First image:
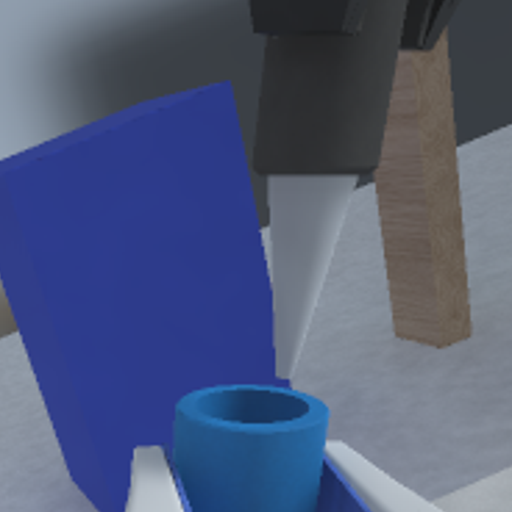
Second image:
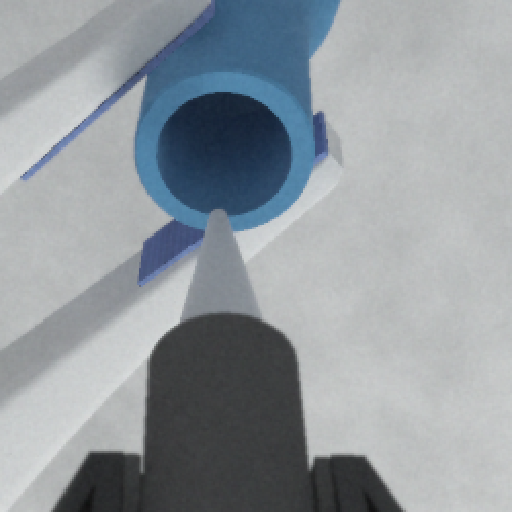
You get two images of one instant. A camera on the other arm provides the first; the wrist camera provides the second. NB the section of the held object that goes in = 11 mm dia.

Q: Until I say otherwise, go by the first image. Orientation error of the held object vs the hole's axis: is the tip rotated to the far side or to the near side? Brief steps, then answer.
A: If it were straight, the held object would be seen about 74° from end-on
It's seen about 77° from end-on
Its rear end leans 77 - 74 = 3° to the far side, so its tip points to the near side
Answer: near side
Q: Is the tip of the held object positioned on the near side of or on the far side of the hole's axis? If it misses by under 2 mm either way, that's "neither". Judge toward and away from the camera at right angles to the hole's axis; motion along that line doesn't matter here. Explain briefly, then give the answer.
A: The first image: tip at (283, 376), hole at (251, 405)
The second image: tip at (218, 216), hole at (223, 157)
Let g be the gap along the axis, d the offset away from the first image's camera, and s the offset to the right in the first image
s ≈ 4.2 mm
In the first image it looks 4.2 mm out along the axis: 0.95 g + 0.3 d - 0.01 s = 4.2
In the second image it looks -0.2 mm across the axis (right is positive): 0.87 d + 0.49 s = -0.2
Solving: g = 5.3 mm, d = -2.6 mm
Answer: near side
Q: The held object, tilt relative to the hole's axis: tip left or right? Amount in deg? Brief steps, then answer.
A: Tip at (283, 376)
30 mm back along its center line: (317, 140)
If it were straight, that would be at (310, 140)
The difference has a component of 7.4 px right
At about 8.47 px/mm, that's 7.4 / 8.47 = 0.9 mm
Its rear end leans asin(0.9 / 30) = 2° that way, so its tip points left
Answer: 2° left
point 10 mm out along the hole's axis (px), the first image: (257, 337)
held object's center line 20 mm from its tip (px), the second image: (221, 325)
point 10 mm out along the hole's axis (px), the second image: (220, 204)
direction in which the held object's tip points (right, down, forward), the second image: [0.00, -0.76, 0.65]
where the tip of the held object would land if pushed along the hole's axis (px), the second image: (220, 192)
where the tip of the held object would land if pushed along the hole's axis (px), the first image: (280, 411)
